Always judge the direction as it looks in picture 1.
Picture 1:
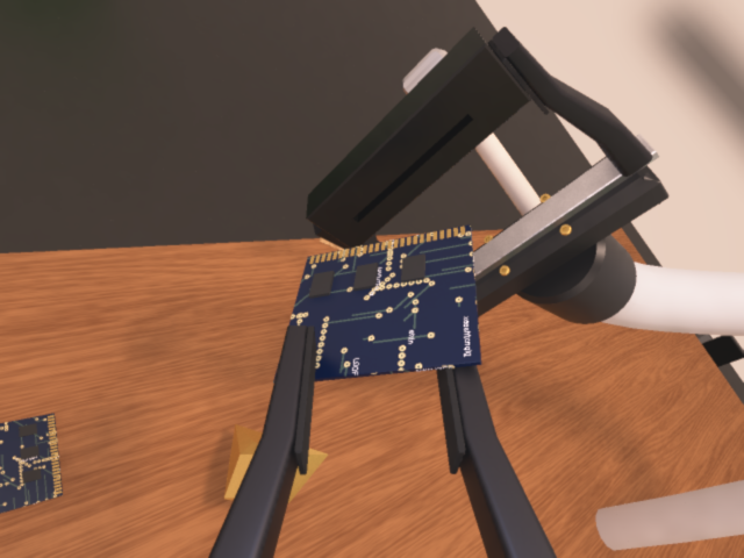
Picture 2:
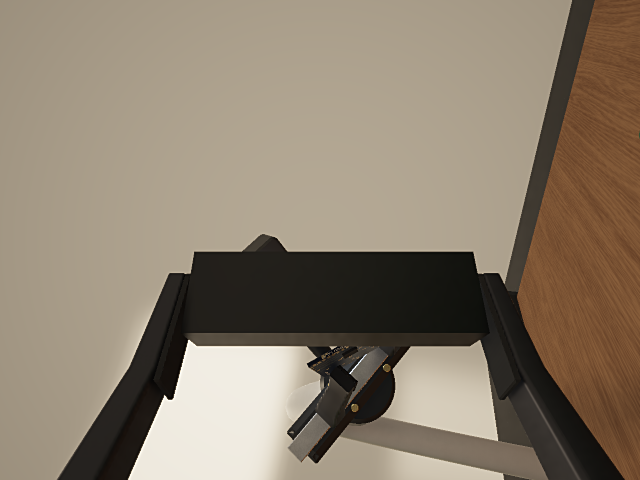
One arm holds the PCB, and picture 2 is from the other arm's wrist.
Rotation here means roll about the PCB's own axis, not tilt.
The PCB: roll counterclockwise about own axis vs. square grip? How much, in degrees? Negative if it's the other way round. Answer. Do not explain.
20.9
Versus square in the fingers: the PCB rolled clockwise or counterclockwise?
counterclockwise
